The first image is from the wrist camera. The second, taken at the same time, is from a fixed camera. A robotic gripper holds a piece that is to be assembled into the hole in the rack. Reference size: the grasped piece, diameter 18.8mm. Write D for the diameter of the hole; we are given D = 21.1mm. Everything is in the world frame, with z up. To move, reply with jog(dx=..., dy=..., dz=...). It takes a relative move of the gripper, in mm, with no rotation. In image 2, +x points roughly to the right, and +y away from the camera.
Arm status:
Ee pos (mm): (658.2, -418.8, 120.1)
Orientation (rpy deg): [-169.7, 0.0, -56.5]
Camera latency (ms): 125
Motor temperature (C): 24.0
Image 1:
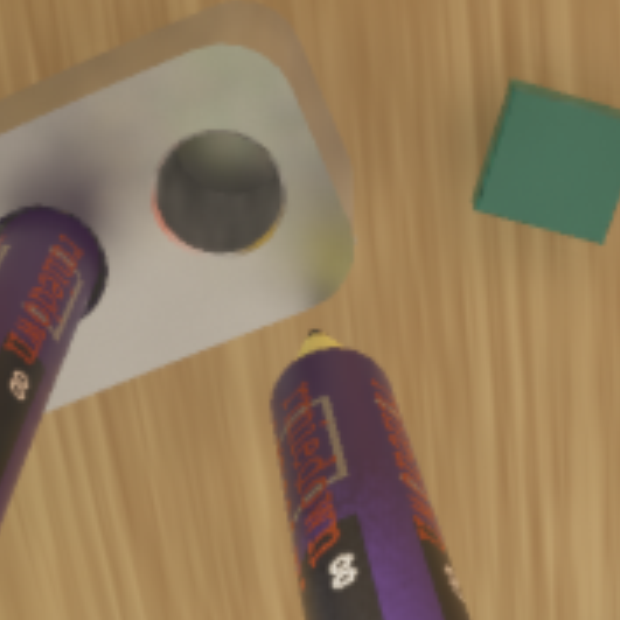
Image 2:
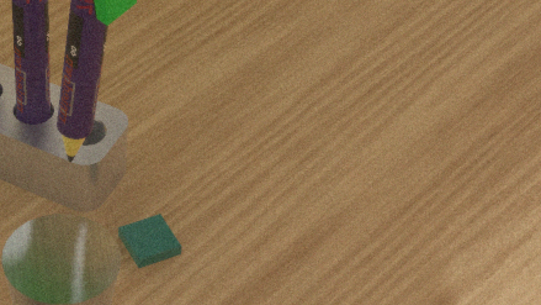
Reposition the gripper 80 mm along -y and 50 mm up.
jog(dx=0.0, dy=-80.0, dz=50.0)
